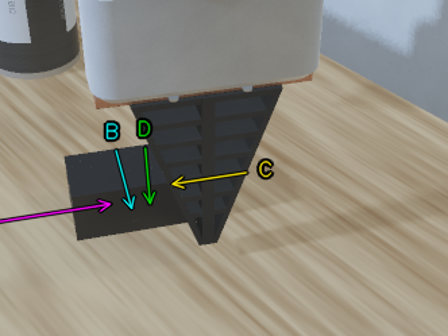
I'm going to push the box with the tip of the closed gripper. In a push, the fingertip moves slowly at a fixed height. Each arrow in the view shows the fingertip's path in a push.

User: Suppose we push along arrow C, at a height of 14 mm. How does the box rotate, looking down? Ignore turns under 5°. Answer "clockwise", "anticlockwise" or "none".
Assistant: none
